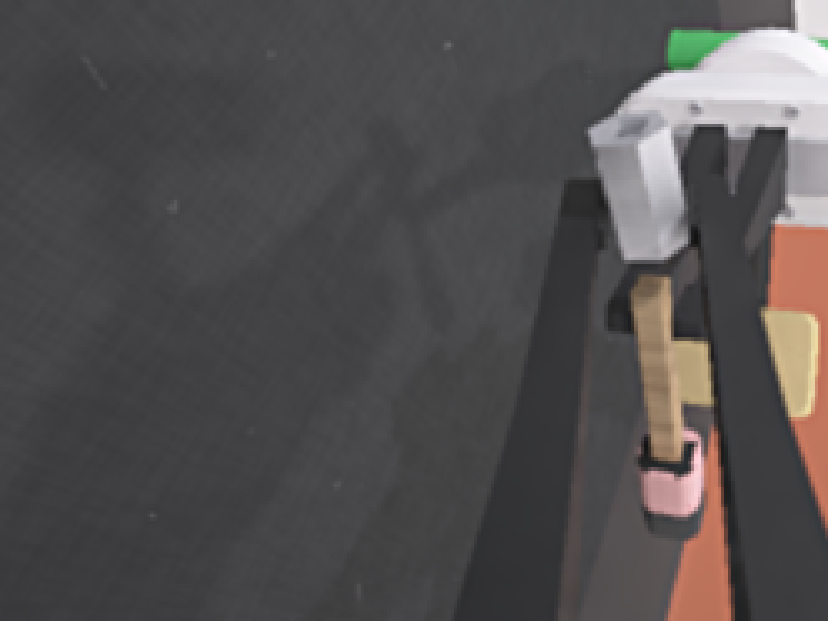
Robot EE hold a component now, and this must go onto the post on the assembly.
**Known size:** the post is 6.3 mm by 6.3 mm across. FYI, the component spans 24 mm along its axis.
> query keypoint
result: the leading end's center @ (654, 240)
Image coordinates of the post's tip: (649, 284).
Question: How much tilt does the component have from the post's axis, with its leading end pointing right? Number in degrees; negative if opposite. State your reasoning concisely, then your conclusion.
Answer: Leading end at (654, 240)
20 mm back along its center line: (632, 148)
If it were straight, that would be at (644, 149)
The difference has a component of 11.7 px left
At about 5.64 px/mm, that's 11.7 / 5.64 = 2.1 mm
Its rear end leans asin(2.1 / 20) = 6° that way, so its leading end points right
So: 6
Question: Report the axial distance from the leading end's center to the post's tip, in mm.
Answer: 11.4
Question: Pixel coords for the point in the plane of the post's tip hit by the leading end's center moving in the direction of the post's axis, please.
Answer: (658, 286)
